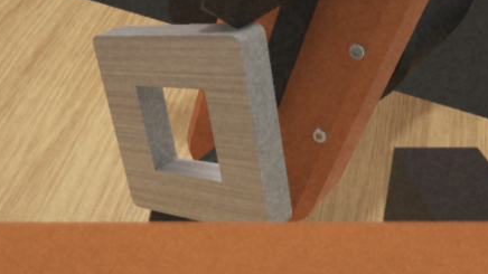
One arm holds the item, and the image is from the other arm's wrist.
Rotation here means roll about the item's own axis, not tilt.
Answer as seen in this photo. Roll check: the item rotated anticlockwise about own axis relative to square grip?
Yes
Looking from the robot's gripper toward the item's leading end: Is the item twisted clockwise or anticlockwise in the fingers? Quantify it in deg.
Clockwise, 31°
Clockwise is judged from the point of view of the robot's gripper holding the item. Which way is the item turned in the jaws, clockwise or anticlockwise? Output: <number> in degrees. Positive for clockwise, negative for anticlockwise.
31
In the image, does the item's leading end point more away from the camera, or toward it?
Toward
